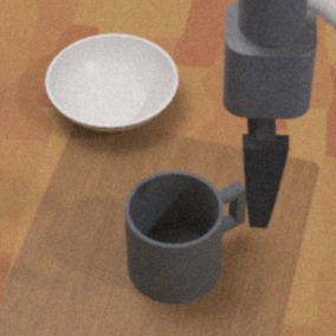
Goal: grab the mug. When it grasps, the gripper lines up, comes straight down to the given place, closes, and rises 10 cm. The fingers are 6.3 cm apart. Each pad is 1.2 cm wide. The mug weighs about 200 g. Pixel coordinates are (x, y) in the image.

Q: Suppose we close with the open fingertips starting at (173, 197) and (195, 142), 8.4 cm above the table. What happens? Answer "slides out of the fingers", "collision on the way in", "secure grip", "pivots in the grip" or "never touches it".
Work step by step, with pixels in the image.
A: Way in: clear.
Between the pads: nothing. They close 0.7 cm short of it.
Answer: never touches it
